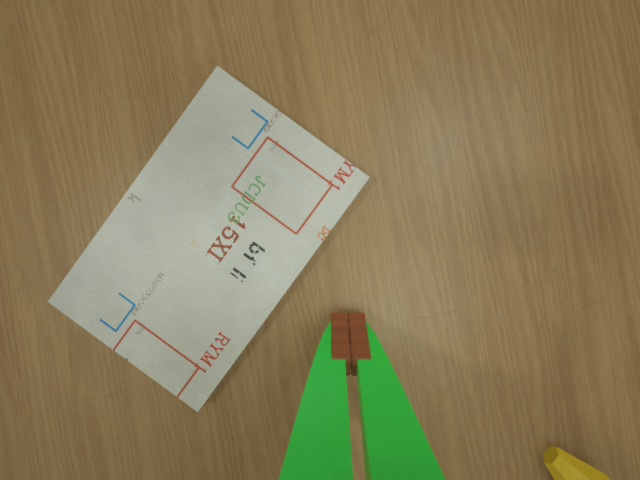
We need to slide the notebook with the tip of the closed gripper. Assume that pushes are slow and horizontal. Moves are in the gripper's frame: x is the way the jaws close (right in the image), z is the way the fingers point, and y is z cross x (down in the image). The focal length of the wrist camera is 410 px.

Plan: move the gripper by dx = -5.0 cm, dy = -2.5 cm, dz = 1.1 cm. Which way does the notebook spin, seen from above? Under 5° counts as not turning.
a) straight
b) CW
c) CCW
a

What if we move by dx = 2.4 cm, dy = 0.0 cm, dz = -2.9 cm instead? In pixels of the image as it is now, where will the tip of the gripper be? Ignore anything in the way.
[411, 362]

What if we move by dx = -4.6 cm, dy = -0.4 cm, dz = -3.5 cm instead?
[234, 363]
